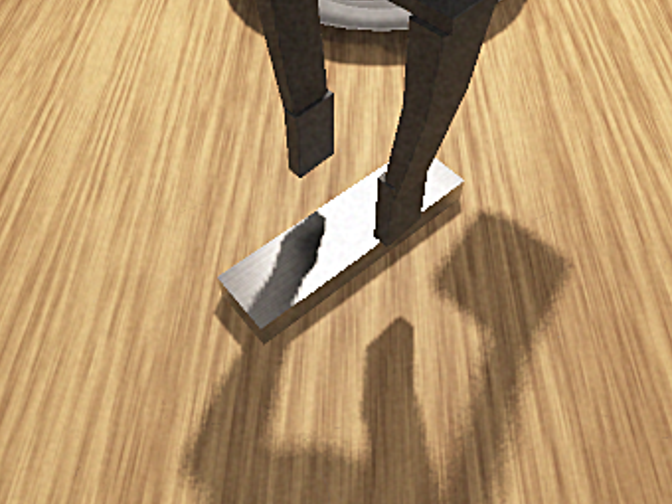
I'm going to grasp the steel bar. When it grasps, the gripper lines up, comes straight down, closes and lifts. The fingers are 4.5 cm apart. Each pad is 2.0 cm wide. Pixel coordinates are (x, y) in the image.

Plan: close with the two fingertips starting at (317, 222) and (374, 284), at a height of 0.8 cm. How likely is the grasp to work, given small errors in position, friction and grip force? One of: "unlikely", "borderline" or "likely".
borderline
